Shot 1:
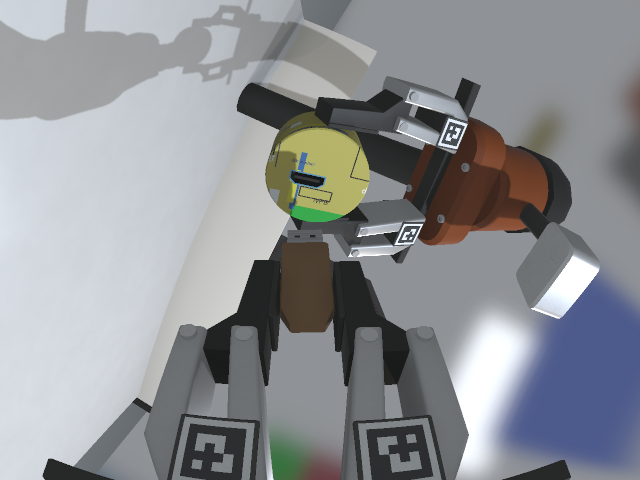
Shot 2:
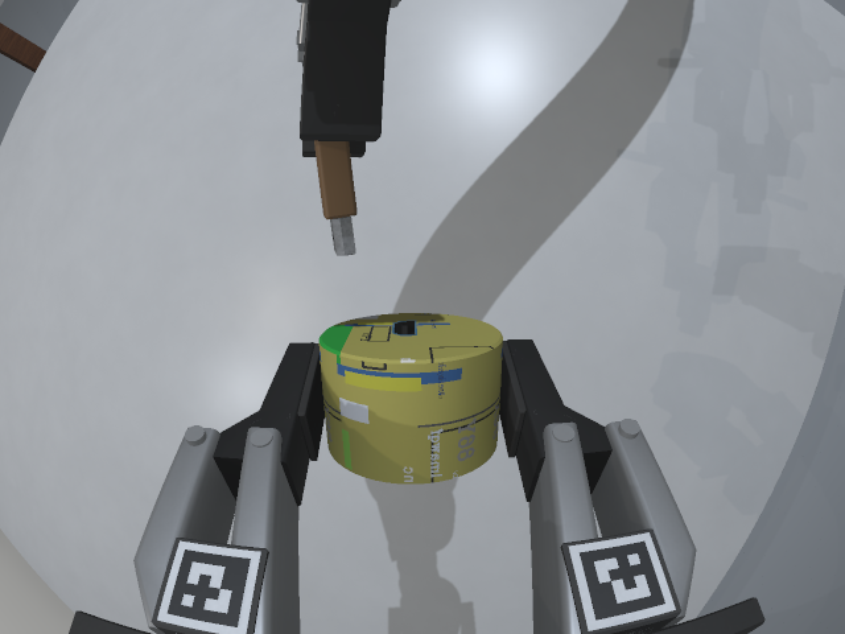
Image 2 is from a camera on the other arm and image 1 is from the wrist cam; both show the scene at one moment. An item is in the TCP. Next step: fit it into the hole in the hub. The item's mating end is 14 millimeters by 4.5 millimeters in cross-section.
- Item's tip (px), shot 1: (304, 233)
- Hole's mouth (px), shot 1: (307, 179)
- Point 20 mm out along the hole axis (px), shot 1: (306, 201)
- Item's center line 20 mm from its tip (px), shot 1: (305, 269)
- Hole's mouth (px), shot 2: (404, 327)
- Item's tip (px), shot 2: (344, 252)
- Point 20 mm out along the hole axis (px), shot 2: (403, 250)
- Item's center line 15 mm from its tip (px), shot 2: (336, 192)
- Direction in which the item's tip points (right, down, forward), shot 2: [0.11, 0.95, 0.28]
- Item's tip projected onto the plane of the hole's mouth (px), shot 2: (347, 331)
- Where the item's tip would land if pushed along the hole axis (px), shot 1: (305, 208)
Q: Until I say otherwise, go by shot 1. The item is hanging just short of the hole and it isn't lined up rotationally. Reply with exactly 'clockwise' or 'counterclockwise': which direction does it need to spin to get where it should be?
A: clockwise
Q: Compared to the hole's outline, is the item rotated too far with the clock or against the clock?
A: against
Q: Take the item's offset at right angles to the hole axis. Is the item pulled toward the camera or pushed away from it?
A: pushed
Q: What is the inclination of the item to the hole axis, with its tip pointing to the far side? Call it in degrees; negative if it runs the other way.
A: -6
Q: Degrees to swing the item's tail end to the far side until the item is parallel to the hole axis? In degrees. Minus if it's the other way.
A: -6
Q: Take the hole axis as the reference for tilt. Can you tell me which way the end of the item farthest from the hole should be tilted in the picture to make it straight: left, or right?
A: Left
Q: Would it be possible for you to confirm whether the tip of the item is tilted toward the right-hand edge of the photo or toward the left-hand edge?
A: It is tilted toward the left-hand edge.
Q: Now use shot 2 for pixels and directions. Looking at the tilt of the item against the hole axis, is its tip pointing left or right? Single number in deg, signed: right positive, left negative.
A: +6
